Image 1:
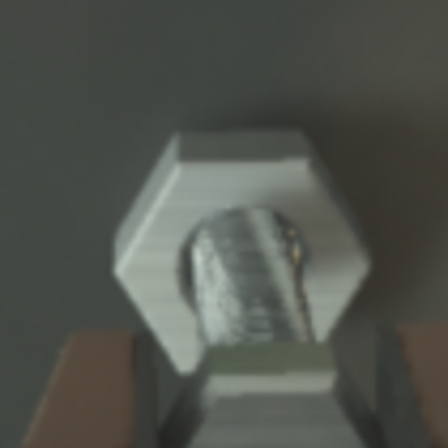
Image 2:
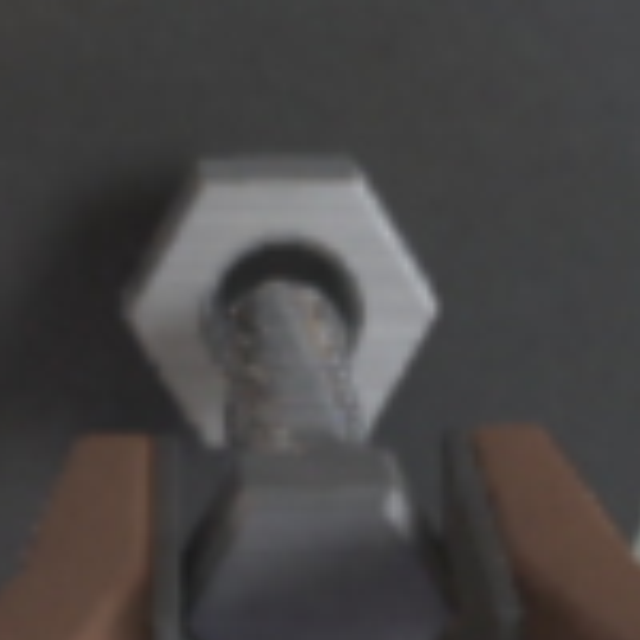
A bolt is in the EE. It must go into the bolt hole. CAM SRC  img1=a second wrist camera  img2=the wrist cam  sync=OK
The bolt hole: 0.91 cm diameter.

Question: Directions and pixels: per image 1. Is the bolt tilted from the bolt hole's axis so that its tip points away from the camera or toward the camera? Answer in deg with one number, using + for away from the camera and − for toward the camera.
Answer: 3
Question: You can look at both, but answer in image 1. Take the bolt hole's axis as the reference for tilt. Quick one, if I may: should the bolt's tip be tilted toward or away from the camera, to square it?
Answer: Toward
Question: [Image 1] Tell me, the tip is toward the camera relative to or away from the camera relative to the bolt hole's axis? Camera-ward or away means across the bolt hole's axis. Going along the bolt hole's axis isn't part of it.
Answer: Toward
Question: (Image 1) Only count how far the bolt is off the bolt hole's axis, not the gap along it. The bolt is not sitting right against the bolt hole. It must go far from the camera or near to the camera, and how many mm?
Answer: Far from the camera, by 1.6 mm.
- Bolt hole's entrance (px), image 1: (244, 270)
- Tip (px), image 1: (244, 251)
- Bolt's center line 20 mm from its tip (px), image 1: (255, 335)
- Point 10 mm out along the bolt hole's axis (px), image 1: (249, 317)
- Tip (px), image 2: (282, 340)
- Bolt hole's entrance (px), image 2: (281, 314)
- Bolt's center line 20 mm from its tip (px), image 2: (295, 441)
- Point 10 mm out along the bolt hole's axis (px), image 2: (288, 352)
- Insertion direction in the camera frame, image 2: [-0.07, -0.18, 0.98]
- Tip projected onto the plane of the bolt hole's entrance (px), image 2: (282, 339)
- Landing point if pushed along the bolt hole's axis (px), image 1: (244, 250)
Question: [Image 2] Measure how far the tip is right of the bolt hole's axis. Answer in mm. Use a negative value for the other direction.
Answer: 0.0
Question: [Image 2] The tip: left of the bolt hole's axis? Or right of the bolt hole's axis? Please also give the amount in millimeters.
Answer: 0.0 mm
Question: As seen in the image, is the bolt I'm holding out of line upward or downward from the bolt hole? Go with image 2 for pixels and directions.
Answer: downward
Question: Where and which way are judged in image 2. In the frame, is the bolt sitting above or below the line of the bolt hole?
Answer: Below
